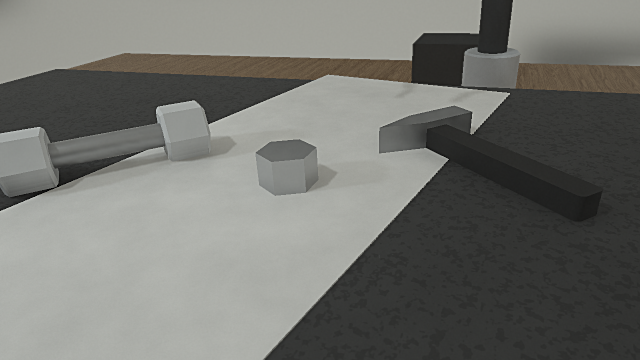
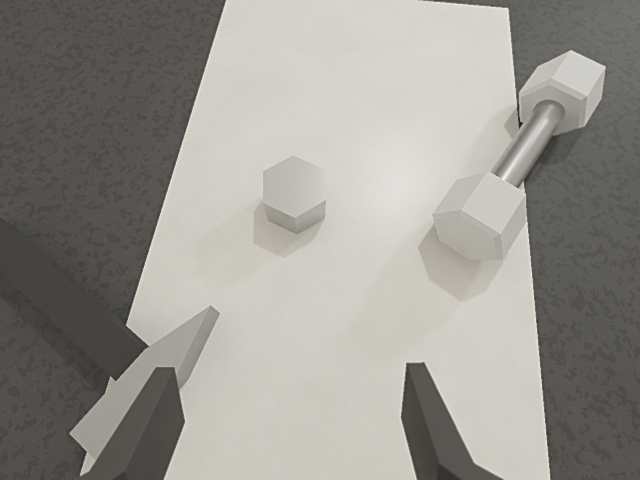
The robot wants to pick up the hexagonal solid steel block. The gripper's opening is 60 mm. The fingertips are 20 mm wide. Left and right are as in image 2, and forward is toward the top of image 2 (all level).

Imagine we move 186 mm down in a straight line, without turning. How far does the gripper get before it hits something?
About 162 mm
